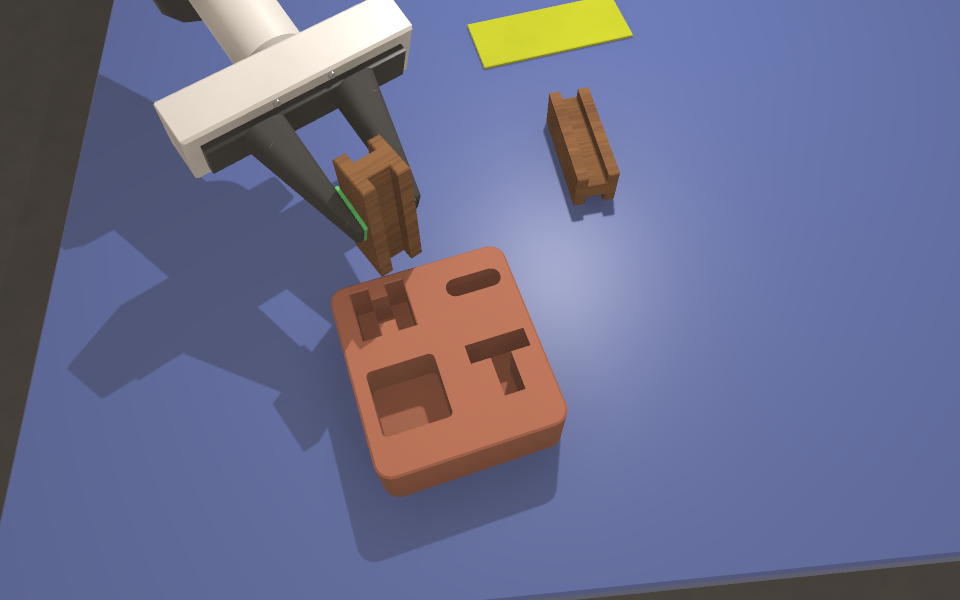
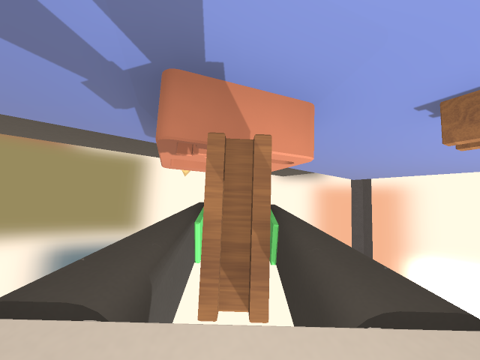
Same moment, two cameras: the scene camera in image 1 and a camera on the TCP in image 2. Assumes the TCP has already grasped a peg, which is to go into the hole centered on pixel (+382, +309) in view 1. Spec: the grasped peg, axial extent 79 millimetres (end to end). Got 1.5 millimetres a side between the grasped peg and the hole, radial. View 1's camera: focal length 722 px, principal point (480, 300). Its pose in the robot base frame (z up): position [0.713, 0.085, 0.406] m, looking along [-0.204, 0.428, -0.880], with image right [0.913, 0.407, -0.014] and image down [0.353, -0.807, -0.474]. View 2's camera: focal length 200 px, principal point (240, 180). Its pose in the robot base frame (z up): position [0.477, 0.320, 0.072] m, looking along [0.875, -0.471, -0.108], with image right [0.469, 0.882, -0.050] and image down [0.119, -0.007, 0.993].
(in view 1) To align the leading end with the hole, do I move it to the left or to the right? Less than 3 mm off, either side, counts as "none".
Left
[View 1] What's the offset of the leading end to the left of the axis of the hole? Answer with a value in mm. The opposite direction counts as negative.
-12
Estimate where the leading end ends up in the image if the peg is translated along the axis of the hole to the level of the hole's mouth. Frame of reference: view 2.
(239, 139)
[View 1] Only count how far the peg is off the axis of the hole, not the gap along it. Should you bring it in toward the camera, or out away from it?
In toward the camera
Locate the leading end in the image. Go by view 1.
(388, 249)
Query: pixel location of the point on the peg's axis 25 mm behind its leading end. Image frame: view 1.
(383, 224)
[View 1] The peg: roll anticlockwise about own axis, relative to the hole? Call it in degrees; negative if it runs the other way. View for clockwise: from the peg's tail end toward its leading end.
19
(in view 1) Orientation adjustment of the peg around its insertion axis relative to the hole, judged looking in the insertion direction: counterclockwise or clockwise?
clockwise
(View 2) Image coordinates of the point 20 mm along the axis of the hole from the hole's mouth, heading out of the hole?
(199, 181)
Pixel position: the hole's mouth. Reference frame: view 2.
(201, 152)
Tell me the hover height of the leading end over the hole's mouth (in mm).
1
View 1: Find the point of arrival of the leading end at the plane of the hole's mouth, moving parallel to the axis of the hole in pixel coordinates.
(389, 250)
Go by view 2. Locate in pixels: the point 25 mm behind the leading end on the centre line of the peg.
(237, 191)
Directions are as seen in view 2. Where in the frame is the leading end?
(239, 142)
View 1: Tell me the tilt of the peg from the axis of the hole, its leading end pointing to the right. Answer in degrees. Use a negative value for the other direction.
-1
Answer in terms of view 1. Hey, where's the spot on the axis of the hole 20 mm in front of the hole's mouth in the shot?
(378, 292)
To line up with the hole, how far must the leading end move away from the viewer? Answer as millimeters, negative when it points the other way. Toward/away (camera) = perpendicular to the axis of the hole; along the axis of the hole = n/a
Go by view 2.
34
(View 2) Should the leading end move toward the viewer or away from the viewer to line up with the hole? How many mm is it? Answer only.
34 mm away
